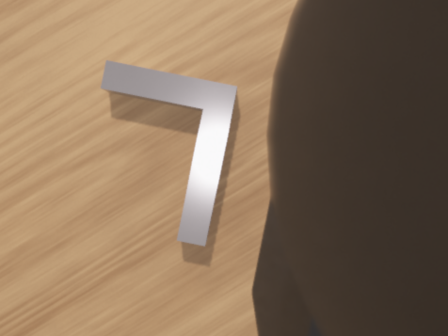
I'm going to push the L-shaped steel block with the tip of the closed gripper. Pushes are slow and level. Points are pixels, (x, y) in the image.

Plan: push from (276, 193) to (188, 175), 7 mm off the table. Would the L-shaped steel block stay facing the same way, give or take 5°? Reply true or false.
false
